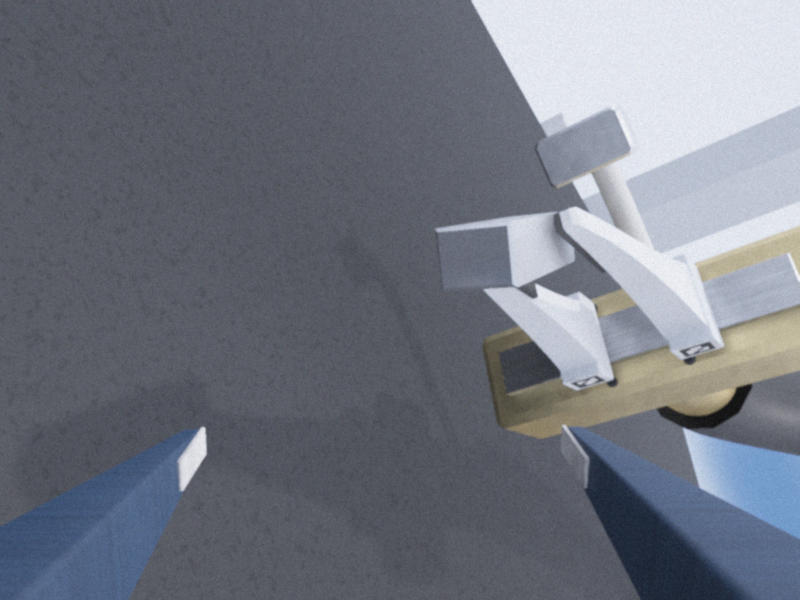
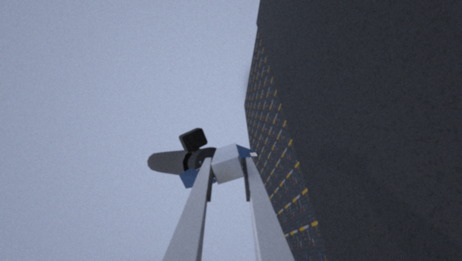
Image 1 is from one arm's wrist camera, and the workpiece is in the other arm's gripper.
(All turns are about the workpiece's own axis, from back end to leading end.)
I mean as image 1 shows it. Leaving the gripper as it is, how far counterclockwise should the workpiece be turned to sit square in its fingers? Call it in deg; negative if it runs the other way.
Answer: +18
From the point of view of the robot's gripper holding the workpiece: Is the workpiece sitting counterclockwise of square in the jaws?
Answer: Yes
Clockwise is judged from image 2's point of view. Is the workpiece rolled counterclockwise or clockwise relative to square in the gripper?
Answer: Counterclockwise
